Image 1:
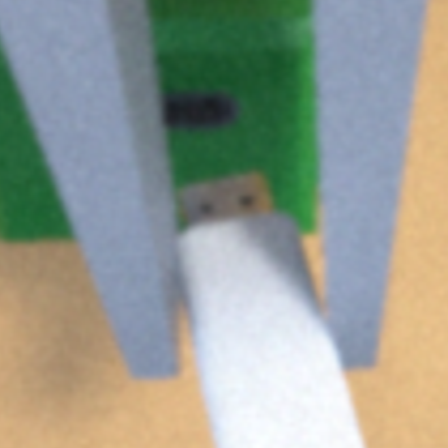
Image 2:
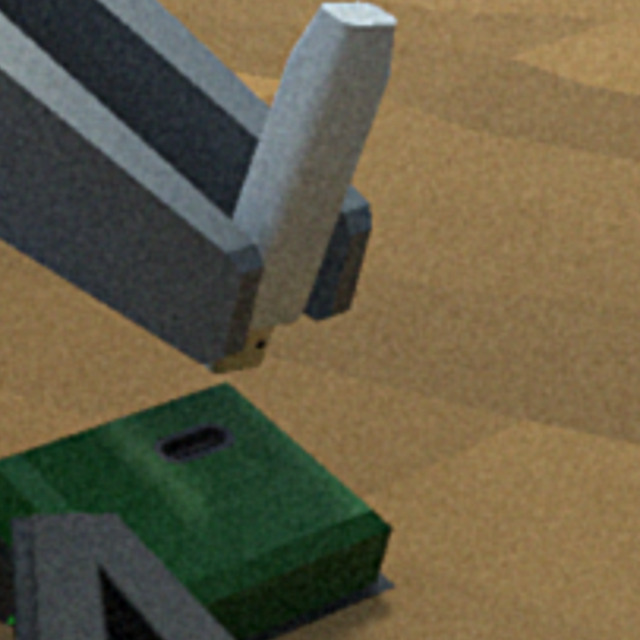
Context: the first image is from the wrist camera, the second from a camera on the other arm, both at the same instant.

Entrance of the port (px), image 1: (184, 111)
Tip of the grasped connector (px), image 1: (220, 187)
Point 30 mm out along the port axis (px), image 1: (182, 368)
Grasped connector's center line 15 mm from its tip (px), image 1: (252, 311)
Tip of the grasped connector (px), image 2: (232, 366)
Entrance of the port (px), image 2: (194, 443)
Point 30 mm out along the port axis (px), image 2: (243, 220)
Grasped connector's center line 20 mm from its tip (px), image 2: (289, 208)
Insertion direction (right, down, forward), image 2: [-0.17, 0.79, 0.59]
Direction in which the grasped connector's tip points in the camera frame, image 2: [-0.30, 0.84, 0.46]
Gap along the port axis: 9.7 mm
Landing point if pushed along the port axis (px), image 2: (216, 434)
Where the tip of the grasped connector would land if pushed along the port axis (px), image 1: (220, 109)
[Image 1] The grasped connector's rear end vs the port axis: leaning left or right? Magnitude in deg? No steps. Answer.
11 deg right
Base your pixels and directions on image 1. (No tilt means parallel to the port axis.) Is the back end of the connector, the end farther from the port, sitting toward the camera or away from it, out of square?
Toward the camera
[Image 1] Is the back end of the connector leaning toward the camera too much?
Yes
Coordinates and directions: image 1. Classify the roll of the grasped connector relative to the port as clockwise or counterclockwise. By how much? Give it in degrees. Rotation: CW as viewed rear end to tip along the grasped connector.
2 deg counterclockwise
